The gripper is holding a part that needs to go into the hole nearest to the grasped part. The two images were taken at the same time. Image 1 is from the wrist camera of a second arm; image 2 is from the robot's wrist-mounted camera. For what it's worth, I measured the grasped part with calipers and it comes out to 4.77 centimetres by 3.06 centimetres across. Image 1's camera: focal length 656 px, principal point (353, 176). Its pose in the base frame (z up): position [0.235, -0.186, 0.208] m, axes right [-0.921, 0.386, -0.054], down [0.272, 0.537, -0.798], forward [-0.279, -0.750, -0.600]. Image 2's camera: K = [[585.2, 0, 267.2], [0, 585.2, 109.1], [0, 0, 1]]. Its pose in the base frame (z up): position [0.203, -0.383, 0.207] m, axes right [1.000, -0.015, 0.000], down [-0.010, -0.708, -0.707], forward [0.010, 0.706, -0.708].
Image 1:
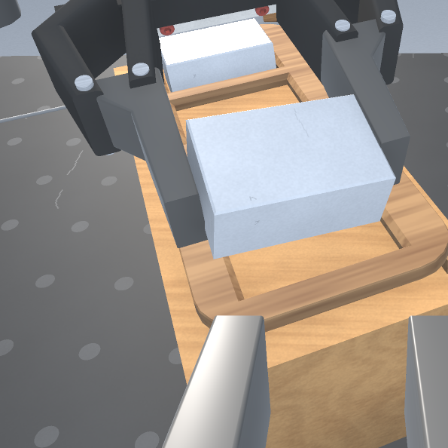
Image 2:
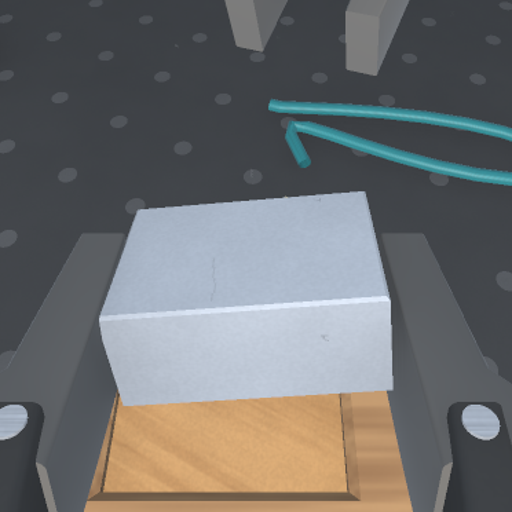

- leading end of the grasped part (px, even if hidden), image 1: (283, 195)
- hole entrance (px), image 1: (307, 233)
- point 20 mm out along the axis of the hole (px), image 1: (301, 183)
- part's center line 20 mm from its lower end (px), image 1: (290, 151)
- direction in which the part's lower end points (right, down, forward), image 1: [-0.17, 0.60, 0.78]
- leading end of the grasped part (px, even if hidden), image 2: (259, 332)
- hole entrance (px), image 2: (227, 401)
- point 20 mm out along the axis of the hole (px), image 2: (222, 364)
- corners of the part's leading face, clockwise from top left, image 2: (158, 288), (366, 273), (389, 389), (128, 405)
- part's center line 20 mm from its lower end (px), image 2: (246, 253)
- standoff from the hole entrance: 21.8 mm
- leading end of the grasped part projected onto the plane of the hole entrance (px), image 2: (260, 374)
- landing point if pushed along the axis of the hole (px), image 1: (292, 251)
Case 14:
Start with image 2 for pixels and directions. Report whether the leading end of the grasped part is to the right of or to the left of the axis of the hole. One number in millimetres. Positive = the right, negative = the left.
7.6
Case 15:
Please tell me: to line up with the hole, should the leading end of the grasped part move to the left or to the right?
left
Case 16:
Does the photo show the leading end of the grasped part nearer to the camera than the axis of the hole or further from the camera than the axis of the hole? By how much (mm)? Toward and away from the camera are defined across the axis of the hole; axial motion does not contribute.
further, 4.8 mm
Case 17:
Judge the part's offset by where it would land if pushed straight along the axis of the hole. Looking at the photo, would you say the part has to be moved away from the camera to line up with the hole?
No
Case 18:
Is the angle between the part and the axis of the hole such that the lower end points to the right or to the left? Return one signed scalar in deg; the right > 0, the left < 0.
4
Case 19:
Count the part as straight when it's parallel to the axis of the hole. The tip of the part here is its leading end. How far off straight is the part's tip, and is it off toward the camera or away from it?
20°, toward the camera
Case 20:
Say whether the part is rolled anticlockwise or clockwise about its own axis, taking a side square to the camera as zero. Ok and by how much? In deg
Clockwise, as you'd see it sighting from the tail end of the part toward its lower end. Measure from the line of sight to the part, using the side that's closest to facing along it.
clockwise, 9 deg
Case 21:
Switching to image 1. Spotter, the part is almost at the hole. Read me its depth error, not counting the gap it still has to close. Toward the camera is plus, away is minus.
+7.1 mm
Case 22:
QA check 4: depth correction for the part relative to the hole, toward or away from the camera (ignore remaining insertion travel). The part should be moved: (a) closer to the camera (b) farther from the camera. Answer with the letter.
b
